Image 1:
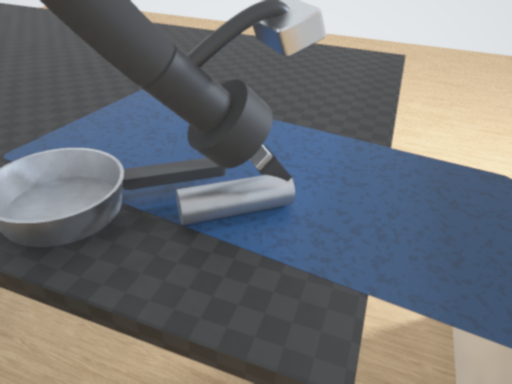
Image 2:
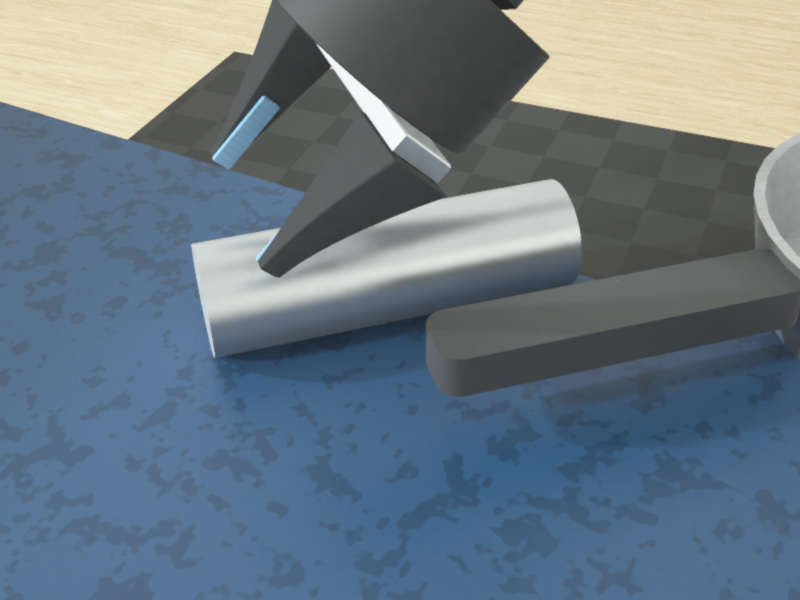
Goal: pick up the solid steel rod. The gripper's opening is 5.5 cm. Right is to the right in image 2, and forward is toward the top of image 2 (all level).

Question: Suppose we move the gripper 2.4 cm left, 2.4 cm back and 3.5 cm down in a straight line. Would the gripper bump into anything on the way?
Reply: Yes
